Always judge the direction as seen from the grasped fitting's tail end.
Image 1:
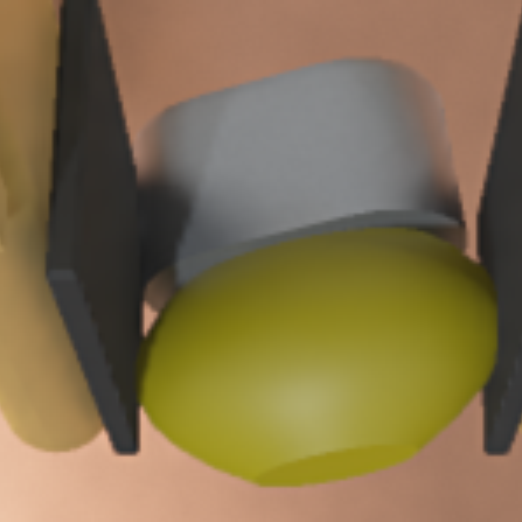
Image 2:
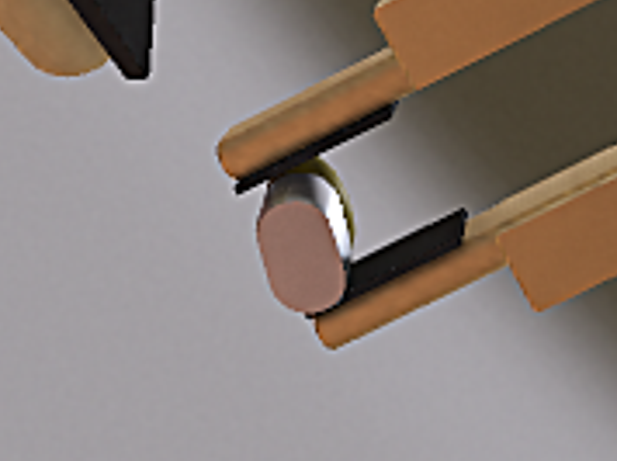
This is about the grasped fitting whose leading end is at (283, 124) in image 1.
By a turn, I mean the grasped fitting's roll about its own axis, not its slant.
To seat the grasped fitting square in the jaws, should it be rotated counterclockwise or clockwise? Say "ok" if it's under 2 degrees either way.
Clockwise

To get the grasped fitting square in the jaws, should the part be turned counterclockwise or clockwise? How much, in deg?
Clockwise, 16 degrees
